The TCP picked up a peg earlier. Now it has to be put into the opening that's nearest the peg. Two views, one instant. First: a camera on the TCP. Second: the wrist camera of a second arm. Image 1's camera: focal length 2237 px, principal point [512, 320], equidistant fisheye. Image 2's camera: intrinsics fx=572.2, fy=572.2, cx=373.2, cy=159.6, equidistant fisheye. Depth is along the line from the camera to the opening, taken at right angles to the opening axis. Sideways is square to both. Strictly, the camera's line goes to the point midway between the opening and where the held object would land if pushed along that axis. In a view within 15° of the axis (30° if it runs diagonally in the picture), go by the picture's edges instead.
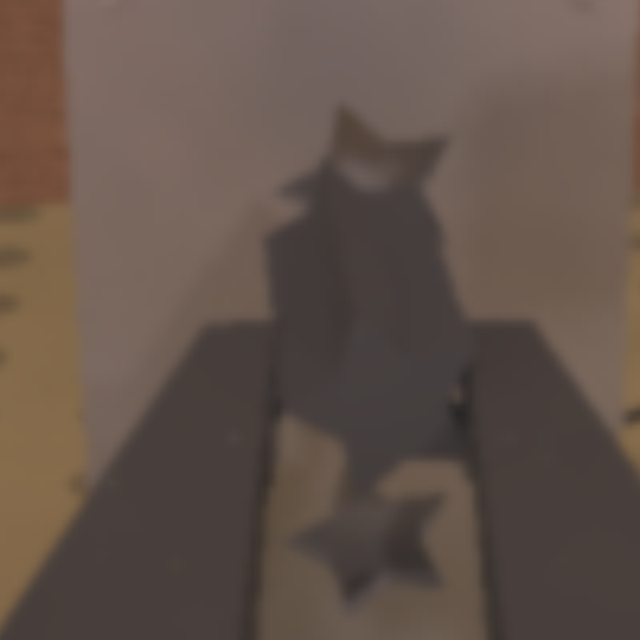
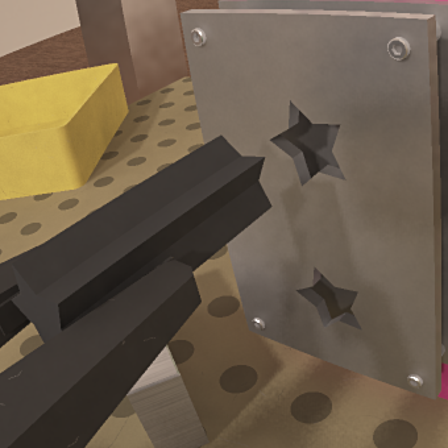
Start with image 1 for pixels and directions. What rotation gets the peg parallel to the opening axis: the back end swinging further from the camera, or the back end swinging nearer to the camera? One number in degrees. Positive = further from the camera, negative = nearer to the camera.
3

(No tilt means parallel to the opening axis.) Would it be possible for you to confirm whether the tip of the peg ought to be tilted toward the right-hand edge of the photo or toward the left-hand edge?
It ought to be tilted toward the right-hand edge.

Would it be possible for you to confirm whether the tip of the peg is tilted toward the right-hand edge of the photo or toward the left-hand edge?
It is tilted toward the left-hand edge.

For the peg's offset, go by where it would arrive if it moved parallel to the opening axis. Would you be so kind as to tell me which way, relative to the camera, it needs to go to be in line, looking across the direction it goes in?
Away from the camera

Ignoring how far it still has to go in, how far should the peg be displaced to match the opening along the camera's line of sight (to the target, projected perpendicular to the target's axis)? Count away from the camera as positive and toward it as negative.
+2.2 mm

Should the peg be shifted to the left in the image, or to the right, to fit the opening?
It should be shifted to the right.

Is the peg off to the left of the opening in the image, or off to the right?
It's off to the left.

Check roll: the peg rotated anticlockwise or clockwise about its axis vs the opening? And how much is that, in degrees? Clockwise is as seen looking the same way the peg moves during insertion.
0 deg
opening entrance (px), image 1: [370, 192]
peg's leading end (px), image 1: [349, 234]
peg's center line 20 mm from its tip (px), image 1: [363, 298]
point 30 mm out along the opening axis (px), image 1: [371, 291]
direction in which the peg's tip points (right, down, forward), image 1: [-0.14, -0.33, 0.93]
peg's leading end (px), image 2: [238, 176]
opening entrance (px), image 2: [308, 146]
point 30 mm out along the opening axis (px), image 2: [213, 215]
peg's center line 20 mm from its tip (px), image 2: [167, 226]
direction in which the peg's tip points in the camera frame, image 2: [0.42, -0.39, 0.82]
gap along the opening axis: 19.7 mm
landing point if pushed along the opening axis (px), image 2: [298, 136]
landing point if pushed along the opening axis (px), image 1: [350, 172]

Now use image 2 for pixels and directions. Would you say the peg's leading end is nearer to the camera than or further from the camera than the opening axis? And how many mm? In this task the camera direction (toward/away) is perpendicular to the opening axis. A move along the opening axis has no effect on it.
0.5 mm further

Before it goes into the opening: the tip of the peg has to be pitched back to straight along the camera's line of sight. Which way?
Toward the lens

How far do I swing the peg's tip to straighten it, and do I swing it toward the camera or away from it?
5°, toward the camera
